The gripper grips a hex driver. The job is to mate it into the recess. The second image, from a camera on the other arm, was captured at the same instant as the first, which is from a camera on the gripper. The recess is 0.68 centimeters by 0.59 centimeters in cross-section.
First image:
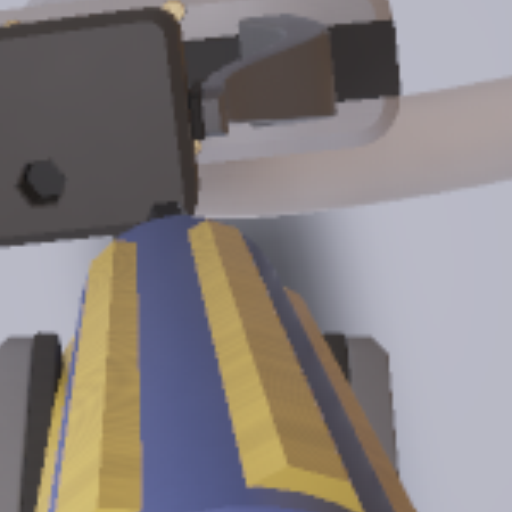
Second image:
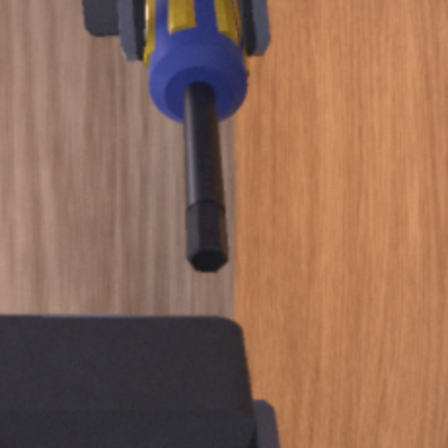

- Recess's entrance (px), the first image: (41, 184)
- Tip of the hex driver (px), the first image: (167, 222)
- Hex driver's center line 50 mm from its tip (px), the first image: (184, 326)
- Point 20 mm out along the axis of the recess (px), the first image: (18, 210)
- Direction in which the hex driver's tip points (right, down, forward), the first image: [-0.03, -0.23, 0.97]
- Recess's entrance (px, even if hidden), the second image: (86, 344)
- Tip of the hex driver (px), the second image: (207, 261)
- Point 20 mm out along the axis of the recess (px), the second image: (87, 243)
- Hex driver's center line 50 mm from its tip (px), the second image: (197, 78)
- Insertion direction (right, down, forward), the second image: [0.00, 0.82, -0.58]
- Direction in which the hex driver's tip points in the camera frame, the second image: [-0.07, 0.82, -0.57]
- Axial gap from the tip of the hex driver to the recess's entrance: 11.3 mm
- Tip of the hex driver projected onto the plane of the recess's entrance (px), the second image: (216, 322)
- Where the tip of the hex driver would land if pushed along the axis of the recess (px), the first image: (171, 207)
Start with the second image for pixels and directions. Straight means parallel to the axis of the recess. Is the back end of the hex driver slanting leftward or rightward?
It slants rightward.
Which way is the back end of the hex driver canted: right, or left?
It's canted right.
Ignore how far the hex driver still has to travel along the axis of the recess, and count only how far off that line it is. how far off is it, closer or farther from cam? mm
closer, 3.4 mm
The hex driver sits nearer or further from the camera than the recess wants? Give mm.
Nearer, 3.4 mm.
